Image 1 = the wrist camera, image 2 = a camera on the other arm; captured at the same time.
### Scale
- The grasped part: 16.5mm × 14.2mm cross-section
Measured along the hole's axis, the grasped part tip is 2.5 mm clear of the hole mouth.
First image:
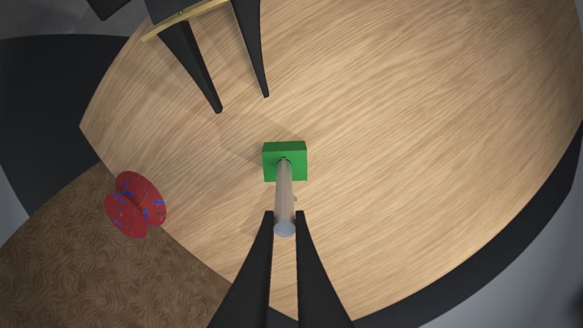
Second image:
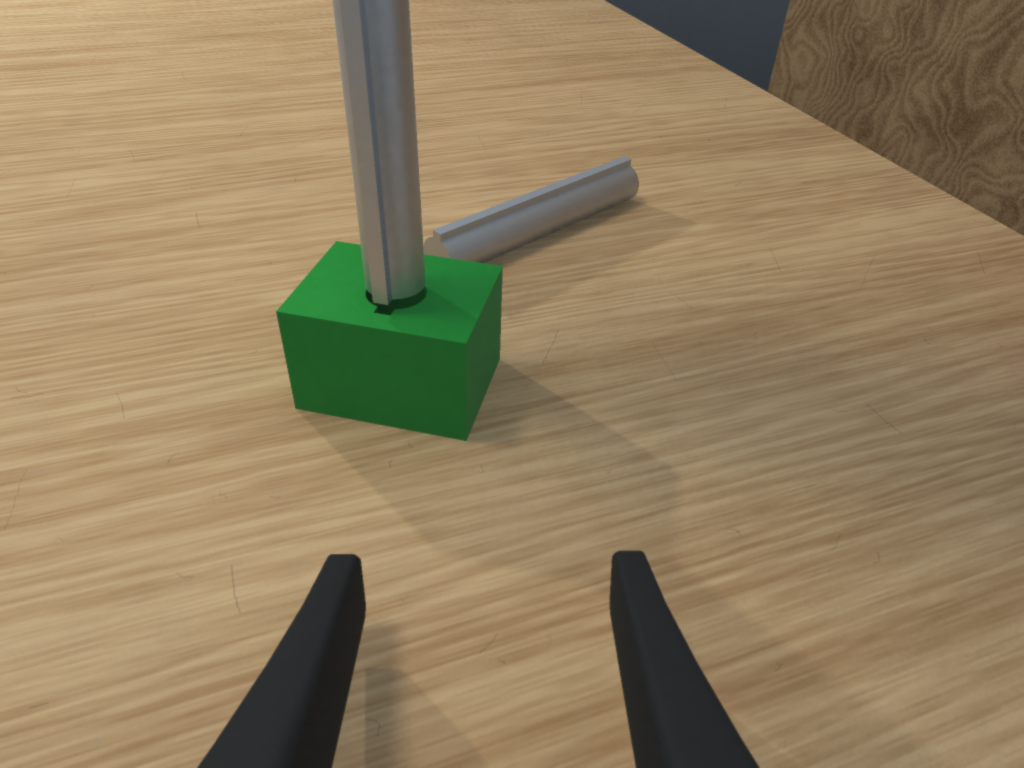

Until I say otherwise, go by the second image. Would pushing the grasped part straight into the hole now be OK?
Yes. It's lined up and straight, so slide it straight in.
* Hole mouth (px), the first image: [283, 165]
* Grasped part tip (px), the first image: [283, 166]
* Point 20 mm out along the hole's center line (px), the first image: [283, 174]
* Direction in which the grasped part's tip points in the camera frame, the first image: [-0.04, -0.43, 0.90]
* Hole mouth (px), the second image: [396, 292]
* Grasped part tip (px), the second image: [395, 283]
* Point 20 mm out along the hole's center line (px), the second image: [390, 216]
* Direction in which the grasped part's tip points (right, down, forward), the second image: [-0.02, 0.78, 0.63]
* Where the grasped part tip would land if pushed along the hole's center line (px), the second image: [396, 292]
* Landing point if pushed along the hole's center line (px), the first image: [283, 165]
